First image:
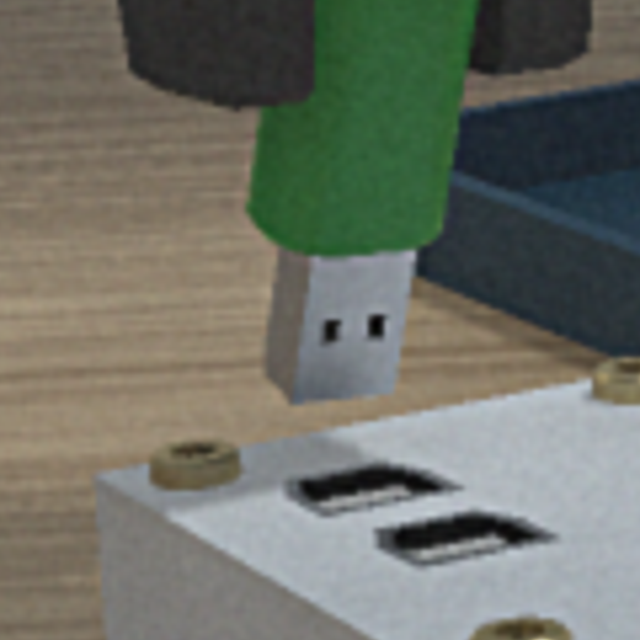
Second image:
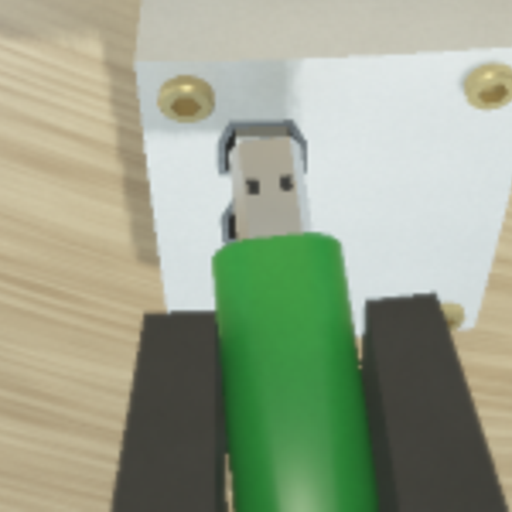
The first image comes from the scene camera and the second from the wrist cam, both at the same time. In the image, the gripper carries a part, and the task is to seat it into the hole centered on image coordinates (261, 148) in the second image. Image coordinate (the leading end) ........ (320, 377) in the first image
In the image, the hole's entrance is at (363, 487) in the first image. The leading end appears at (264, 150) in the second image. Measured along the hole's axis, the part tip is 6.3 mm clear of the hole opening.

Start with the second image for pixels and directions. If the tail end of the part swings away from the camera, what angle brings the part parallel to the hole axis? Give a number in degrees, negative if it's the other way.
-16
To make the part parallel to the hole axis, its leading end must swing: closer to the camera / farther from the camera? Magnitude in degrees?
Farther, 16 degrees
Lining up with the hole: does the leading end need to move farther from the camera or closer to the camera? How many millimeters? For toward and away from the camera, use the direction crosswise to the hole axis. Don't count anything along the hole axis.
Farther, 7 mm
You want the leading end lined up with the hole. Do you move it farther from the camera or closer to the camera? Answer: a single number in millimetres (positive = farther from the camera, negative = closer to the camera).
+7
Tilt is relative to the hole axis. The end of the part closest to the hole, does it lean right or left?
It leans left.
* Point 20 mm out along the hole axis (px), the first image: (344, 205)
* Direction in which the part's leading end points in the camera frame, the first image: [-0.15, 0.92, 0.35]
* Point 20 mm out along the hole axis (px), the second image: (263, 284)
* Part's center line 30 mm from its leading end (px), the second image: (295, 410)
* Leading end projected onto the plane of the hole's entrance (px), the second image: (263, 110)
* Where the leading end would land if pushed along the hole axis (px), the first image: (326, 464)
